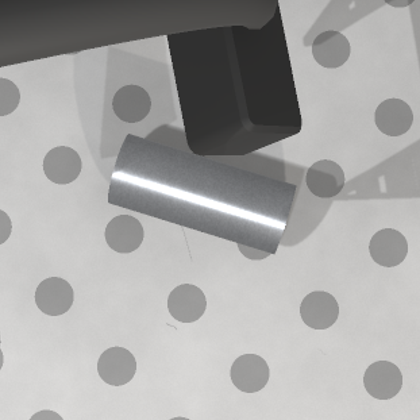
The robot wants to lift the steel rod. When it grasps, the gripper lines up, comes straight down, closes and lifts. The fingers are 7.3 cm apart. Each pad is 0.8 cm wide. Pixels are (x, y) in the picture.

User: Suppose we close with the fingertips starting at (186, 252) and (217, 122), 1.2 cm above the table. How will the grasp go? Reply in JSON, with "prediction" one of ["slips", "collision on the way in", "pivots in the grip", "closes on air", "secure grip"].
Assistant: {"prediction": "secure grip"}
